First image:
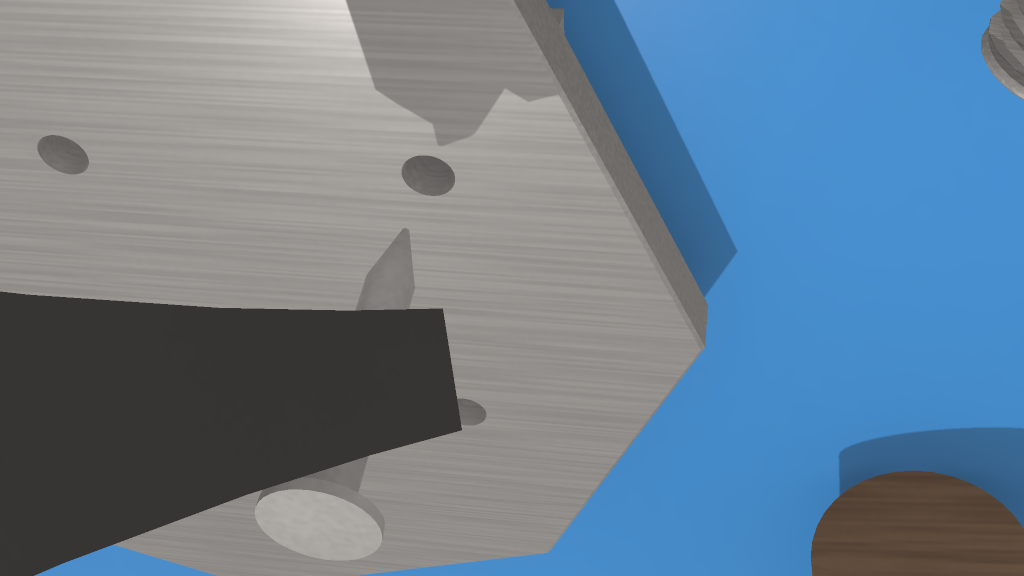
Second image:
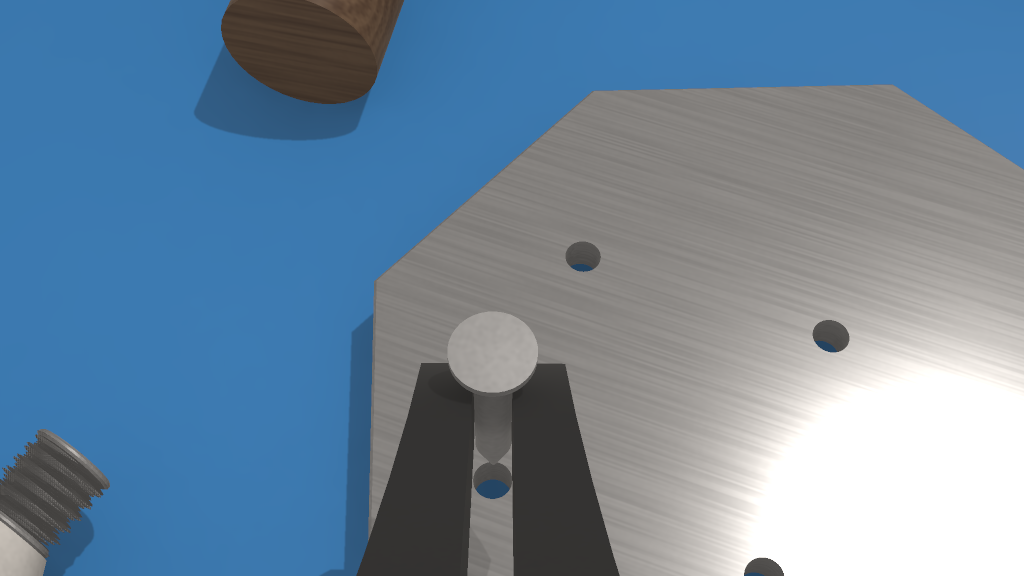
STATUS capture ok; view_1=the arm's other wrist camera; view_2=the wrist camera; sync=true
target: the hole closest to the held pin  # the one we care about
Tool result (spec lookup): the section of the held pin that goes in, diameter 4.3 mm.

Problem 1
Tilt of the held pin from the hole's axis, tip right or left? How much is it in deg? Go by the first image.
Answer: 0°
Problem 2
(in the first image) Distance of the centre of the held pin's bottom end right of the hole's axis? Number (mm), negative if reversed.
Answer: -0.6
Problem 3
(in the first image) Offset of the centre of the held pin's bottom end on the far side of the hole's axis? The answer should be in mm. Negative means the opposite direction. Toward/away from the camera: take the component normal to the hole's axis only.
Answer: -0.5
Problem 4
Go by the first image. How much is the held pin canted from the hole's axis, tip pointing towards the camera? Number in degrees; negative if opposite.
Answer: 0
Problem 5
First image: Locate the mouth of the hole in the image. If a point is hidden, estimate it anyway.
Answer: (428, 175)
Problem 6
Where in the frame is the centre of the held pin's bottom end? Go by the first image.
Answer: (405, 230)
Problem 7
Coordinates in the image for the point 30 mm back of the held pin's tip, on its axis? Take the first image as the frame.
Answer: (319, 522)
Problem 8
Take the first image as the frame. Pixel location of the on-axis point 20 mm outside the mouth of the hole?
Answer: (380, 339)
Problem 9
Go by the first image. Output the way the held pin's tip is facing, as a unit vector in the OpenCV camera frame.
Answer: [0.15, -0.73, 0.67]
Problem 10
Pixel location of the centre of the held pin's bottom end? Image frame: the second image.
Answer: (493, 462)
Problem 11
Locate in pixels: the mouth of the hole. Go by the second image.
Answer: (492, 480)
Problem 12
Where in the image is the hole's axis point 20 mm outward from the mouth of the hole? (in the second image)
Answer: (492, 417)
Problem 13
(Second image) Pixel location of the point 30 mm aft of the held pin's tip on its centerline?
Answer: (492, 352)
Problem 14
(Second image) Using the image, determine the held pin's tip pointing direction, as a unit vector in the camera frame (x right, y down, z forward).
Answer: [-0.01, 0.51, 0.86]
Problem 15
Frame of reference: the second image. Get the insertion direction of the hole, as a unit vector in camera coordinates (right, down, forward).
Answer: [-0.01, 0.51, 0.86]
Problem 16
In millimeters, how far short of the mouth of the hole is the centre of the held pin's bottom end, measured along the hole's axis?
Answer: 7.9 mm
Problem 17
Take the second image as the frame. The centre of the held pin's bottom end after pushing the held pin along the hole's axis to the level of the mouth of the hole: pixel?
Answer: (493, 485)
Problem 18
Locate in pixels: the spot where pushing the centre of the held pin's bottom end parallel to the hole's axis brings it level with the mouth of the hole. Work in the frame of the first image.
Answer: (423, 170)
